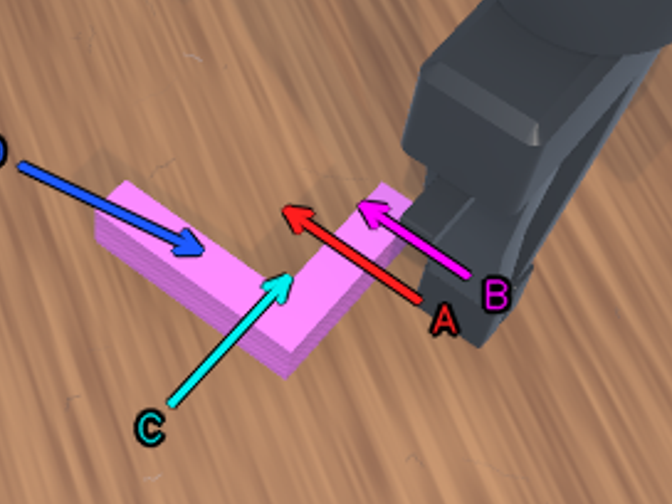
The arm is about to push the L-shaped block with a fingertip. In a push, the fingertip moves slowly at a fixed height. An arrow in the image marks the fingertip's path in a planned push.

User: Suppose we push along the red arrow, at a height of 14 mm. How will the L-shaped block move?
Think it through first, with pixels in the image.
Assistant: The push goes from (418, 300) to (287, 210).
In the image, it goes mostly left.
The center of mass is at (262, 272). Projected to the push's height, it's at (263, 265).
The push's line passes above the center of mass.
Pushing left, above the center of mass, turns it counterclockwise.
Answer: It slides, and turns counterclockwise by about 30° (seen from above).
